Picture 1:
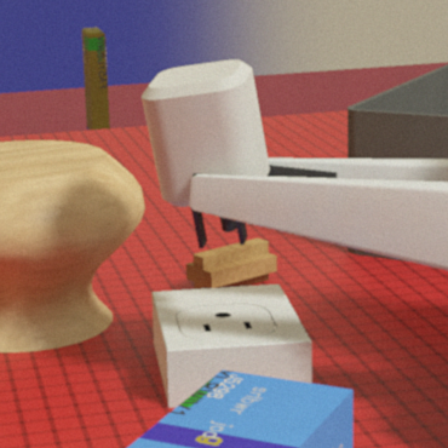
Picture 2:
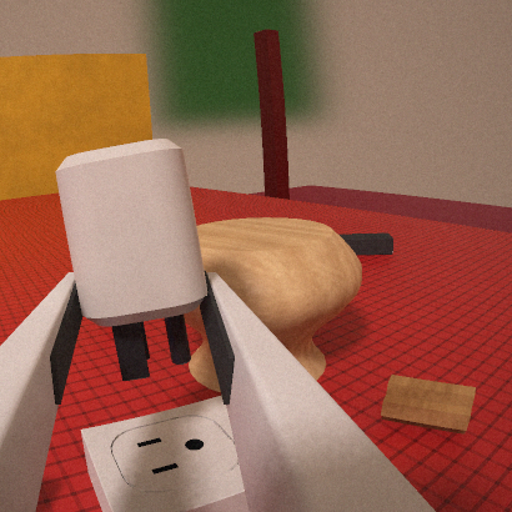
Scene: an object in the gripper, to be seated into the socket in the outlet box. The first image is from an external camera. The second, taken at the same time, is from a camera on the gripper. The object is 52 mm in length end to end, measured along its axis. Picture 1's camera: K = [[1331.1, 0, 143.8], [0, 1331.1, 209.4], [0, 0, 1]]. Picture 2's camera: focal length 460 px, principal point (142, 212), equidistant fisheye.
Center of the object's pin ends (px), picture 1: (226, 237)
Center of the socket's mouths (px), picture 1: (225, 321)
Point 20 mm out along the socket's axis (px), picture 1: (223, 260)
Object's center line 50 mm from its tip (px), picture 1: (196, 80)
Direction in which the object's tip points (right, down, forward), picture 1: [0.19, 0.93, 0.31]
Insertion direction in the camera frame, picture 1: [0.04, 0.97, 0.25]
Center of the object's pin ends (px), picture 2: (158, 366)
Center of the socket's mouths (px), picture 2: (174, 450)
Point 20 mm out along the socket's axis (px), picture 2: (171, 390)
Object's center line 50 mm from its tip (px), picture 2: (120, 161)
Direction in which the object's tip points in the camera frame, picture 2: [0.18, 0.98, 0.02]
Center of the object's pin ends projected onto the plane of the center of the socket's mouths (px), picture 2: (164, 454)
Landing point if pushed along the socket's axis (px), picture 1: (228, 324)

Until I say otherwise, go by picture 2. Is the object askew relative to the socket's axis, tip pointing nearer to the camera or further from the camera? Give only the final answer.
Nearer

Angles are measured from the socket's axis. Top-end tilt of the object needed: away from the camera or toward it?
The top end needs tilting 8° toward the camera.

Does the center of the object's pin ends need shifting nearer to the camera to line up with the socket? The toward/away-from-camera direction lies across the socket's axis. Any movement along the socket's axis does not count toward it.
No

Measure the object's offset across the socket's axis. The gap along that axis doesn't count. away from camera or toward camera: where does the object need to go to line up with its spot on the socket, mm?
away from camera, 2 mm

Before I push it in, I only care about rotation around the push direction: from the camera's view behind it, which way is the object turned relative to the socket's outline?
Clockwise

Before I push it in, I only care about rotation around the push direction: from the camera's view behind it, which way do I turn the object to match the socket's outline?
Counterclockwise

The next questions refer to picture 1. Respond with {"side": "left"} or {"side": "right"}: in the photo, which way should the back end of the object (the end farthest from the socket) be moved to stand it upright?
{"side": "right"}

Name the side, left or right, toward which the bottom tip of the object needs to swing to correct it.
left

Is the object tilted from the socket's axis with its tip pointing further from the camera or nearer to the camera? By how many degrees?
Further, 4°

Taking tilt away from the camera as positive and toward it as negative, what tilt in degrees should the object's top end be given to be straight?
+4°
